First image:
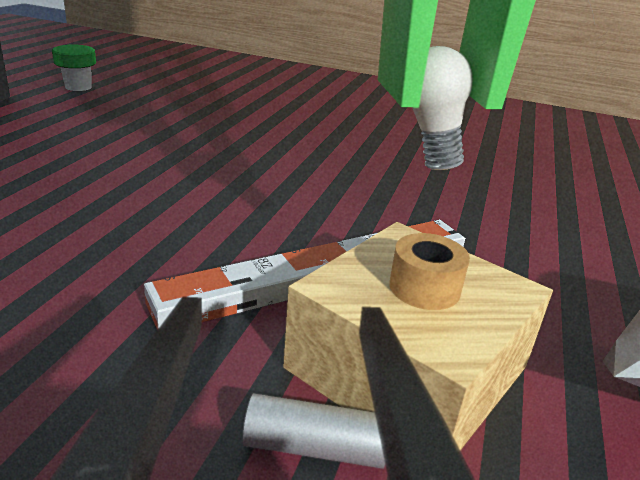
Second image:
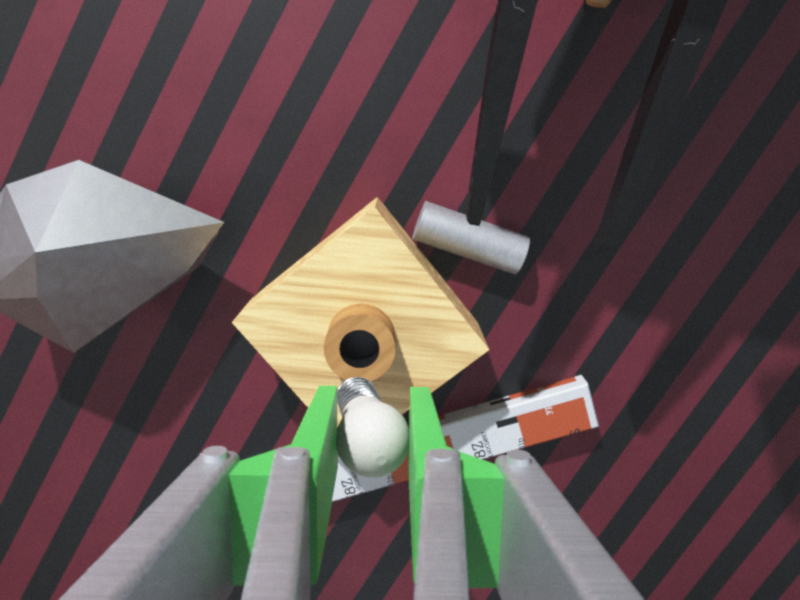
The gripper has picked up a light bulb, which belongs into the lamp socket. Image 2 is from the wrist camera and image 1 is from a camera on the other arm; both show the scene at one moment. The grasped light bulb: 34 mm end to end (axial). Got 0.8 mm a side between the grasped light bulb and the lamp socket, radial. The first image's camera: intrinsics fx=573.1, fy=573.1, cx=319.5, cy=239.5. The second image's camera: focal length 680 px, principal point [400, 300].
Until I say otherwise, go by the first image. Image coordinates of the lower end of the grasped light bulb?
[444, 163]
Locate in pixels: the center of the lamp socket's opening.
[432, 251]
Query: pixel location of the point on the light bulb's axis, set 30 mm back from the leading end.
[435, 63]
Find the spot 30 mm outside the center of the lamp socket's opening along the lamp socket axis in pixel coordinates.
[450, 166]
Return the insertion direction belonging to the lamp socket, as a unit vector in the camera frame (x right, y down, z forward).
[-0.08, 0.86, 0.51]
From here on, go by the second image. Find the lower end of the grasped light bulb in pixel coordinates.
[355, 393]
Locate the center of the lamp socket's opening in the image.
[359, 349]
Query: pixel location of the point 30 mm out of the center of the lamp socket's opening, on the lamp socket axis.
[354, 381]
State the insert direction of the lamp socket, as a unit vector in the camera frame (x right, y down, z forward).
[-0.01, -0.25, 0.97]
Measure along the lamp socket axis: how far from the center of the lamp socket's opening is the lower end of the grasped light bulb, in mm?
29.3 mm
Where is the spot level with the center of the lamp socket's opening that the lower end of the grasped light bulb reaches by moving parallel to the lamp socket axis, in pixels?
[360, 360]
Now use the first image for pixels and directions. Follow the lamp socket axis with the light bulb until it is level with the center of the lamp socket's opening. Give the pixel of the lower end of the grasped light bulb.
[427, 245]
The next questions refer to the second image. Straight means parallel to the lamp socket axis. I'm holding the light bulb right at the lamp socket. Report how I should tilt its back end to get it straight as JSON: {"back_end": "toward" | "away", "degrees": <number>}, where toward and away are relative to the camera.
{"back_end": "toward", "degrees": 5}
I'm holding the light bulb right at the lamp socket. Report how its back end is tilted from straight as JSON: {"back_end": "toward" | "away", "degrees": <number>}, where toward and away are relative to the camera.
{"back_end": "away", "degrees": 5}
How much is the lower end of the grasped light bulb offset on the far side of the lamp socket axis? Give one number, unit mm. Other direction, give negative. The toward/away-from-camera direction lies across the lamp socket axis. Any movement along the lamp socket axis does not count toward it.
4.0
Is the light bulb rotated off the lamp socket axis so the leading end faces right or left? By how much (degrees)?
Left, 15°
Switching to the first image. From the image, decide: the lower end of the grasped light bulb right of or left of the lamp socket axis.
Left
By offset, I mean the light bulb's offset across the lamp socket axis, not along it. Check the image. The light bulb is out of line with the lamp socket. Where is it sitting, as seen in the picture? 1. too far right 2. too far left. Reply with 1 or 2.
2
